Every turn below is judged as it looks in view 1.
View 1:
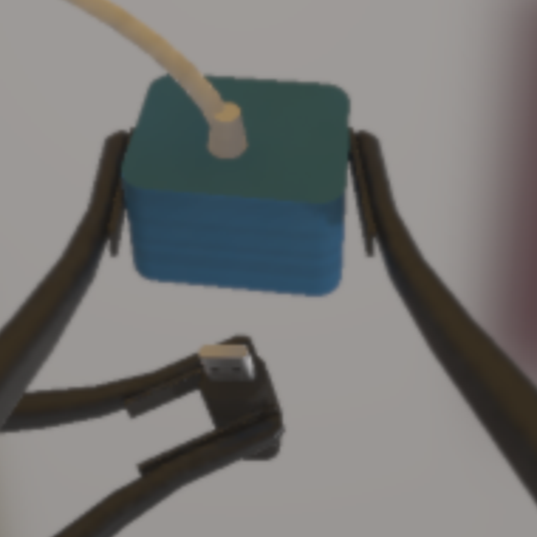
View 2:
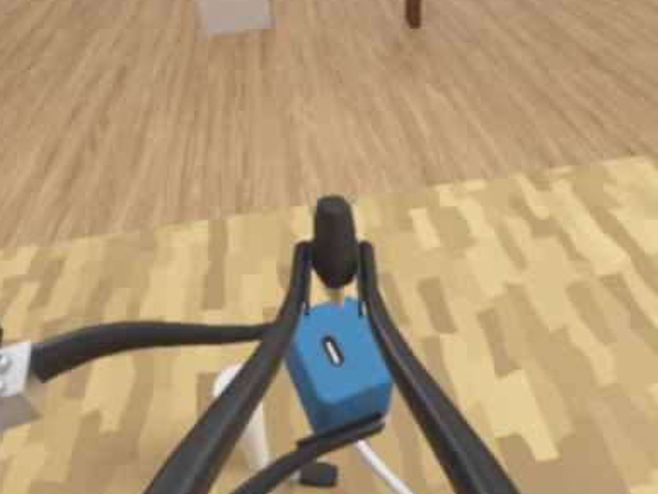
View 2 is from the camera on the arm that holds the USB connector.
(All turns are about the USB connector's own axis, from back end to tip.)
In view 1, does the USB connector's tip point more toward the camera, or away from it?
toward

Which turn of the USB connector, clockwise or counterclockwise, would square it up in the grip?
counterclockwise

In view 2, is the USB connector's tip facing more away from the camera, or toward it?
away
